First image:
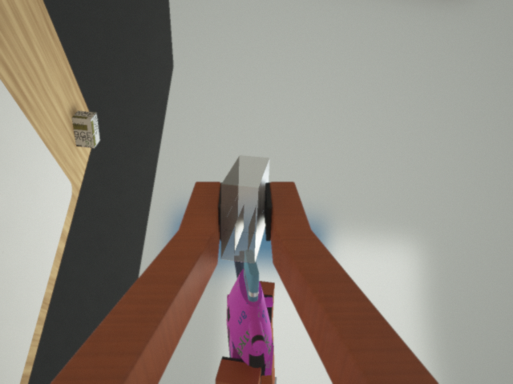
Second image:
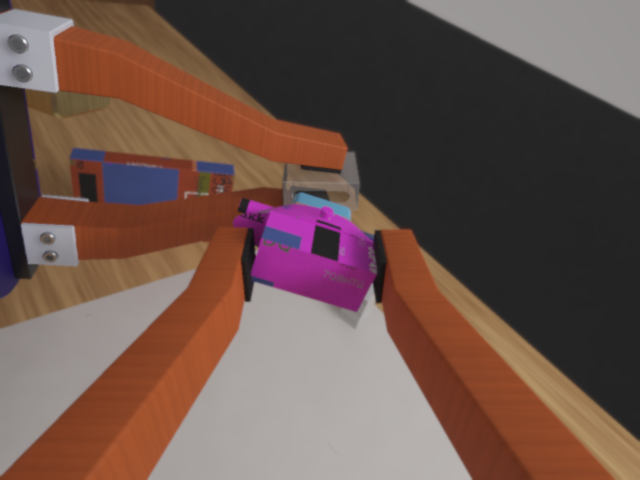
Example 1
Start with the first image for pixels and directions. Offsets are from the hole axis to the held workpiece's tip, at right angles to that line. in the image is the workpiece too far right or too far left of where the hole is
too far right
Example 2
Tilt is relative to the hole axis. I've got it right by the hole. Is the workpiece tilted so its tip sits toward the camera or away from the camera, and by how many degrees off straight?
Tip away from the camera, 5°
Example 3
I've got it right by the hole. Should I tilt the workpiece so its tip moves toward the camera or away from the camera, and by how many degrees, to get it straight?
Tip toward the camera, 5°
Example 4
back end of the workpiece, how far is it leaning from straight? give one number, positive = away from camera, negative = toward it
-5°
